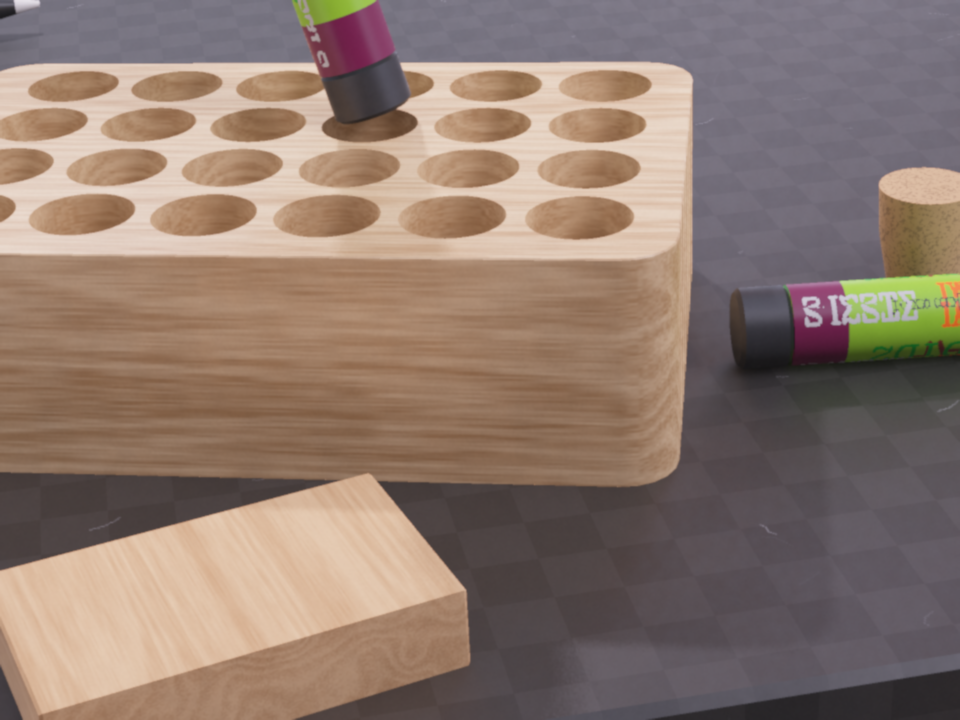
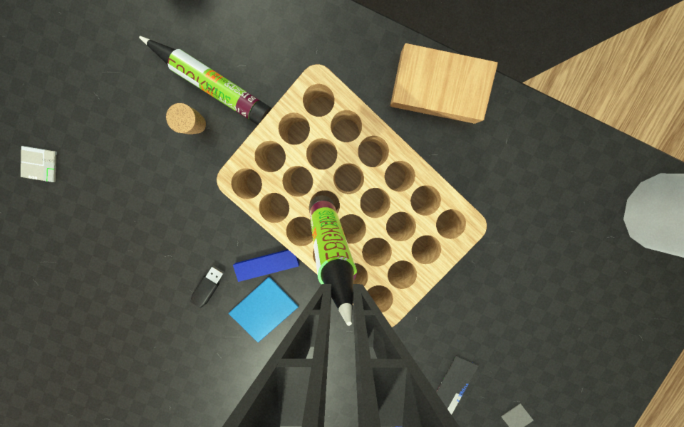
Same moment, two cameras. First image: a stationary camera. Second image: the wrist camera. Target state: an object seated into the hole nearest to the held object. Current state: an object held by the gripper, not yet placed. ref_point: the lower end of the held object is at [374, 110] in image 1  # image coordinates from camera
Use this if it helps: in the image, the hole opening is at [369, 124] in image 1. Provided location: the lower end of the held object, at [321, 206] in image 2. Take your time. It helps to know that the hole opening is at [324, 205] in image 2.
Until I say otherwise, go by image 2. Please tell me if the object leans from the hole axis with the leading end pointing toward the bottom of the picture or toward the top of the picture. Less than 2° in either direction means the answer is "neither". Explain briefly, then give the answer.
Leading end at [321, 206]
50 mm back along its center line: [328, 237]
If it were straight, that would be at [315, 216]
The difference has a component of 22.4 px toward the bottom of the picture
At about 1.68 px/mm, that's 22.4 / 1.68 = 13.3 mm
Its tail end leans asin(13.3 / 50) = 15° that way, so its leading end points toward the top of the picture
Answer: up

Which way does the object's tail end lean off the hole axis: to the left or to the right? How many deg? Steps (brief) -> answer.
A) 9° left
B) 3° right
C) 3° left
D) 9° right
Leading end at [321, 206]
50 mm back along its center line: [328, 237]
If it were straight, that would be at [315, 216]
The difference has a component of 12.8 px to the right
At about 1.71 px/mm, that's 12.8 / 1.71 = 7.5 mm
Its tail end leans asin(7.5 / 50) = 9° that way, so its leading end points to the left
Answer: D

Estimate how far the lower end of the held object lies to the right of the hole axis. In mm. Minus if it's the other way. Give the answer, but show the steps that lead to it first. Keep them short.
Leading end at [321, 206], hole at [324, 205]
Gap along the axis ≈ 2.7 mm
Pushed straight in, it lands at [321, 206]
Its miss has a component of 2.9 px to the left
Scale that way ≈ 1.33 px/mm
Offset = 2.9 / 1.33 = 2.2 mm
Answer: -2.2
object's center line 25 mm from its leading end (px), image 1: [338, 9]
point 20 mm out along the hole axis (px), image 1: [363, 43]
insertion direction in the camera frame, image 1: [0.04, 0.89, 0.46]
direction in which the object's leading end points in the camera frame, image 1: [0.32, 0.89, 0.32]
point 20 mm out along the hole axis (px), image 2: [323, 208]
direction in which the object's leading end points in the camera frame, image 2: [-0.16, -0.39, 0.91]
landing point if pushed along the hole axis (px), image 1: [375, 121]
